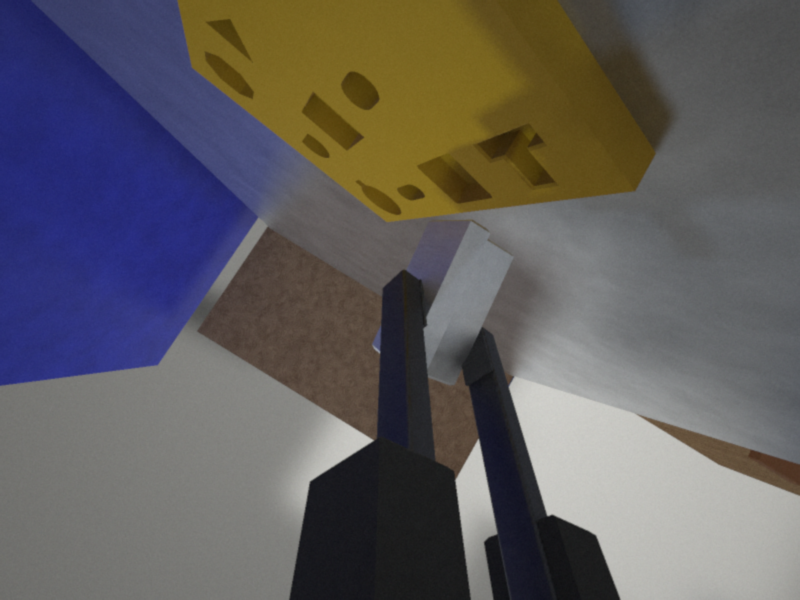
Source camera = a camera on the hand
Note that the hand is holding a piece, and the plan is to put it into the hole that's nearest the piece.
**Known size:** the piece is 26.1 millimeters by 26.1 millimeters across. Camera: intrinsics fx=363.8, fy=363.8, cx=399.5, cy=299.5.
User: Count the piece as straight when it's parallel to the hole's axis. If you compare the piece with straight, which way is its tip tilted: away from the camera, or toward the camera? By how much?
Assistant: Toward the camera, 7 degrees
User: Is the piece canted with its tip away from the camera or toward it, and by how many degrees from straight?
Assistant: Tip toward the camera, 7°
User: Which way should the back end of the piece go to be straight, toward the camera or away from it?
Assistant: Toward the camera, by 7°.
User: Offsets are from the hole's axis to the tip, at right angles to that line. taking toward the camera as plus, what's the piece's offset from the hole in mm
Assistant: +5.6 mm
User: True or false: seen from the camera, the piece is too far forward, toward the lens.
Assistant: True
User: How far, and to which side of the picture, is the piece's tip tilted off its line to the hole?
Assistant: 6° to the left
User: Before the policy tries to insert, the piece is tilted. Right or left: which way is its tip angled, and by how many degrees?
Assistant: Left, 6 degrees
